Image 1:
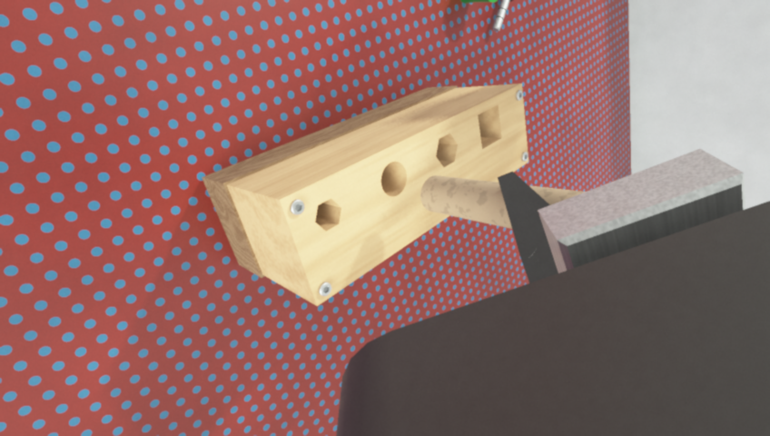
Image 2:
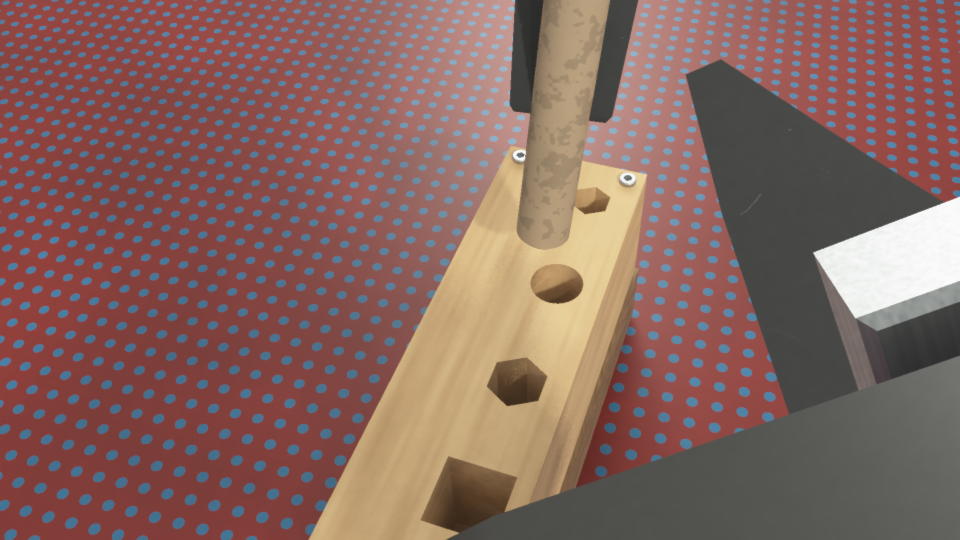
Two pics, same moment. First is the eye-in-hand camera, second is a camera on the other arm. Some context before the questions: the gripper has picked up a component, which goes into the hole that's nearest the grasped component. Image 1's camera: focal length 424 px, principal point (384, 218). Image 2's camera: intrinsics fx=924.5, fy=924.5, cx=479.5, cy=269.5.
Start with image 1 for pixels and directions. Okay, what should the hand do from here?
Tilt the component's rear end 7.2° further from the camera, pivoting on its tip. Shift the component 3.5 mm toward the top of the picture and 3.3 mm nearer to the camera. Then slide it straight in.
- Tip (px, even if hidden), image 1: (431, 193)
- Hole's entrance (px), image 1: (394, 179)
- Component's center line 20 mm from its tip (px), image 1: (465, 198)
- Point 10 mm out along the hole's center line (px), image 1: (409, 181)
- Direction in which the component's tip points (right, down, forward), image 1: [-0.57, -0.15, 0.81]
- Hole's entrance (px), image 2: (556, 283)
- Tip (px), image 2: (542, 236)
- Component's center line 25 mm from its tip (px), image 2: (552, 168)
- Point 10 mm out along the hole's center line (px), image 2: (557, 261)
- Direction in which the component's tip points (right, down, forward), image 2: [-0.06, 0.72, 0.69]
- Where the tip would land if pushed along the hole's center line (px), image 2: (541, 282)
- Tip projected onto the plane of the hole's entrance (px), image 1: (398, 187)
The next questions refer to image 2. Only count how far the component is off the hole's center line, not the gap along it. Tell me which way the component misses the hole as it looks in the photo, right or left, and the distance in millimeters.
Left, 4.8 millimeters
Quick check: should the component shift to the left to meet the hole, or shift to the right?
It should shift to the right.
